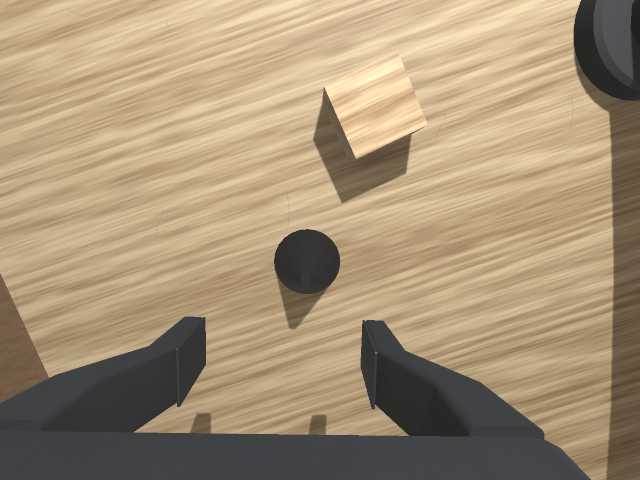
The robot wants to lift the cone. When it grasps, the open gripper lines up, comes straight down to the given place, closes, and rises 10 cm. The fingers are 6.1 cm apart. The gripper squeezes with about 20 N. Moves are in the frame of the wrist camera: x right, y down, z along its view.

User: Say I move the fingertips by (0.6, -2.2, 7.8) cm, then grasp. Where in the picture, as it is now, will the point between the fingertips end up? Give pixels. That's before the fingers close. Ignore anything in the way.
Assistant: (307, 270)

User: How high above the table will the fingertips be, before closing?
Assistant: 3.2 cm

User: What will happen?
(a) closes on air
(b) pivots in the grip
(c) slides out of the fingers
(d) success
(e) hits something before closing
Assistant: d
